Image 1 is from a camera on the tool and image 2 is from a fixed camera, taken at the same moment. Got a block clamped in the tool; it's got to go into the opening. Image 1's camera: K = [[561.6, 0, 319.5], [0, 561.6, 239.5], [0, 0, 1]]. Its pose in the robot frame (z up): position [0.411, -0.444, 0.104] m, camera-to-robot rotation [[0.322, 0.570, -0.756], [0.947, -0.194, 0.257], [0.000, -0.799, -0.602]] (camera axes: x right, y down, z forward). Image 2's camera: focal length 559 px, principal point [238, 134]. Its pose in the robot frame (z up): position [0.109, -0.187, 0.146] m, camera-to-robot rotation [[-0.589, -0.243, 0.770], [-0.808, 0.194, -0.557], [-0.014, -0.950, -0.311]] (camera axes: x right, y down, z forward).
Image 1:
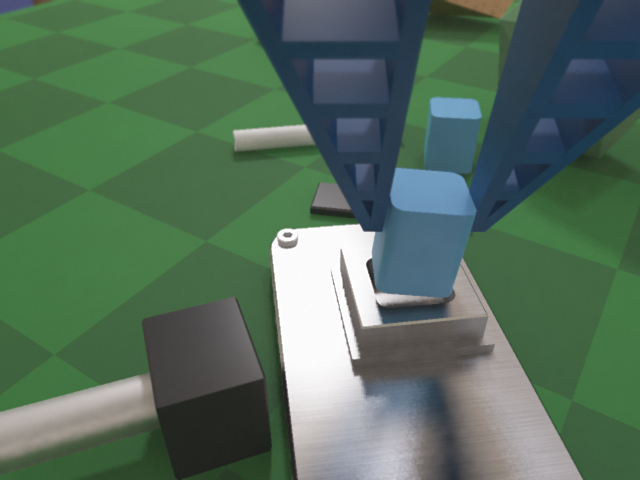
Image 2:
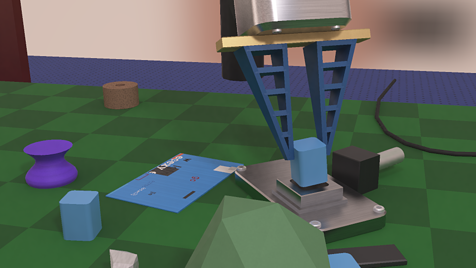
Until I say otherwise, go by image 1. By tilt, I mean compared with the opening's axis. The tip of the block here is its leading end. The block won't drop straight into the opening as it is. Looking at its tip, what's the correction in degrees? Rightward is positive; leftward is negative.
+5°

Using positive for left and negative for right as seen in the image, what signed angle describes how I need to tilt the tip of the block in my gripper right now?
-5°

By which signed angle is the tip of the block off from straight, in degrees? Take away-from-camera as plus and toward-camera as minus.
-2°

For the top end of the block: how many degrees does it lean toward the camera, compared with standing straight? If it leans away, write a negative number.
-2°

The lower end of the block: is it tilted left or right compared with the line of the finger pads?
Left

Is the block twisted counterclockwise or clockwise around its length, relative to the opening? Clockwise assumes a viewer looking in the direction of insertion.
Clockwise
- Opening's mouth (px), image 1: [409, 278]
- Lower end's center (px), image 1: [410, 270]
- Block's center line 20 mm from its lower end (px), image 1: [428, 196]
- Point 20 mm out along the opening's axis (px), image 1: [418, 206]
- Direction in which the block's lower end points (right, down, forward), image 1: [-0.09, 0.80, 0.59]
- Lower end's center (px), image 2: [309, 178]
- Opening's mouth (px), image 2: [309, 182]
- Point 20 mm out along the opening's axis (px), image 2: [310, 149]
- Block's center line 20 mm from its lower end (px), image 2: [307, 146]
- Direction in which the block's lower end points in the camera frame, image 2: [0.10, 0.93, 0.34]
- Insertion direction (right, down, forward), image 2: [0.01, 0.95, 0.31]
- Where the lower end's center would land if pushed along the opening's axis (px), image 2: [309, 182]
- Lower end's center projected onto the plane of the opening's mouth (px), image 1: [409, 278]

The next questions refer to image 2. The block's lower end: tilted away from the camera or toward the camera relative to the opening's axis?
Away

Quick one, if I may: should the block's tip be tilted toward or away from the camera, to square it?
Toward
